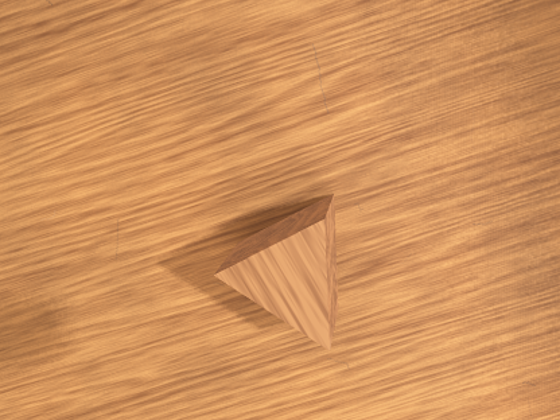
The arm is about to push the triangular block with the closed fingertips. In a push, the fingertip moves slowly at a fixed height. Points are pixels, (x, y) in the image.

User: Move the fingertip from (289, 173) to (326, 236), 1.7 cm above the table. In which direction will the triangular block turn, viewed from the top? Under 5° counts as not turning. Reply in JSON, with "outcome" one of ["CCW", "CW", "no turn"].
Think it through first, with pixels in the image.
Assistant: In the image, it goes mostly down.
The center of mass is at (297, 265).
The push's line passes right of the center of mass.
Pushing down, right of the center of mass, turns it clockwise.
Answer: {"outcome": "CW"}
